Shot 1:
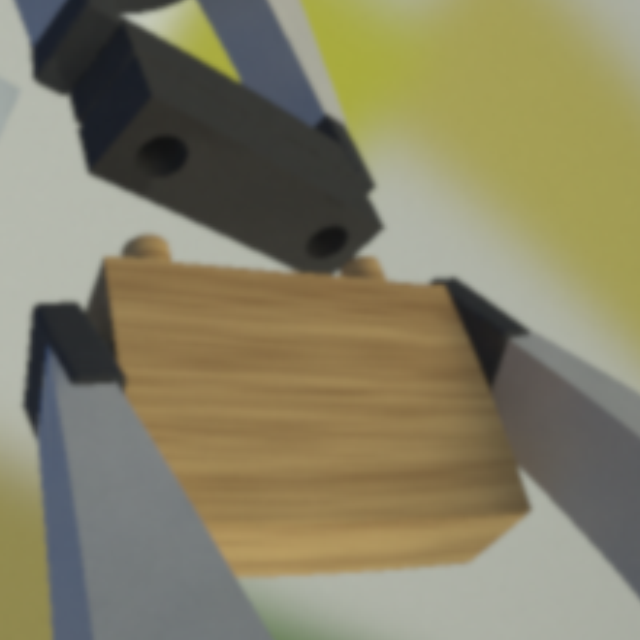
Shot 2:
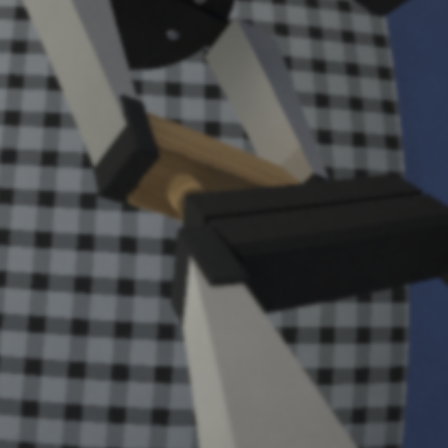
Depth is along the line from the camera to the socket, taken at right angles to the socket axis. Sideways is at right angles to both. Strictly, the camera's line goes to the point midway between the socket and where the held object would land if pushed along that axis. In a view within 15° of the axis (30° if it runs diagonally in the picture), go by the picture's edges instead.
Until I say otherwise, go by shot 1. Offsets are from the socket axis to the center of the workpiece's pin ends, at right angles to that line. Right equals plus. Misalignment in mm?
-2.5 mm

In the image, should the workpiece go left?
No

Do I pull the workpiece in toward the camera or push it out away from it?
Pull it in toward the camera, 6.5 mm.

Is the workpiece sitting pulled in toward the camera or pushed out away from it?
Pushed out away from the camera, 6.5 mm.

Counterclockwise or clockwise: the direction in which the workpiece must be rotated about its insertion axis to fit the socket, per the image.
clockwise

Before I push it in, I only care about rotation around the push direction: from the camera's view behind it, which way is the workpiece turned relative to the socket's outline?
Counterclockwise

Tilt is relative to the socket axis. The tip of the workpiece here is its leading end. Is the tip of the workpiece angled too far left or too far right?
Too far right

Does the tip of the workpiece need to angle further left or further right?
Further left

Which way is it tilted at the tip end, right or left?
right

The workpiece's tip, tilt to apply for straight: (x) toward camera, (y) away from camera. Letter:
x
